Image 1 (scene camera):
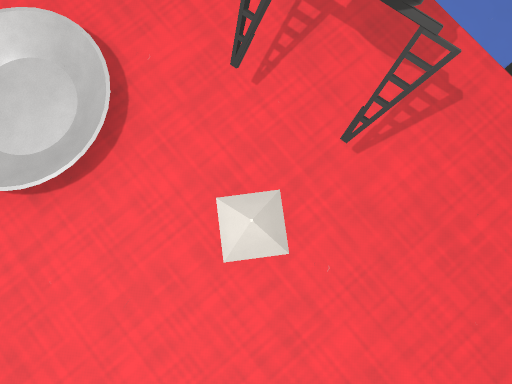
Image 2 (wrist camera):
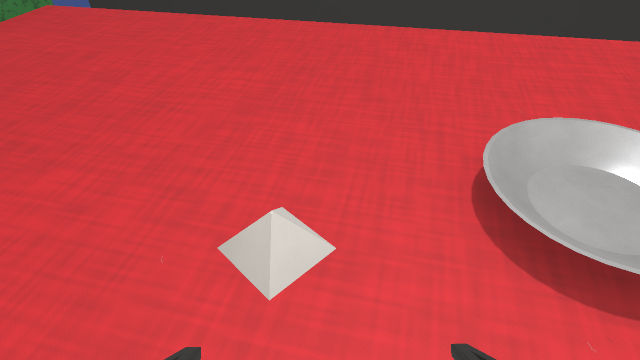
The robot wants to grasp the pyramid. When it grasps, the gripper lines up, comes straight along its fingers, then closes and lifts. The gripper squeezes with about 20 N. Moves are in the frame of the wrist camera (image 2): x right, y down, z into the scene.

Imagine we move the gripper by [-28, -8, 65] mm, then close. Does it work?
No.

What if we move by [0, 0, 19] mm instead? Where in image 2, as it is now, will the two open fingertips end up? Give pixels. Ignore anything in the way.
[215, 331] and [435, 329]

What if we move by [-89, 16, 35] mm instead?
[26, 354] and [223, 351]

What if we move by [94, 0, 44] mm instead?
[430, 310] and [619, 307]
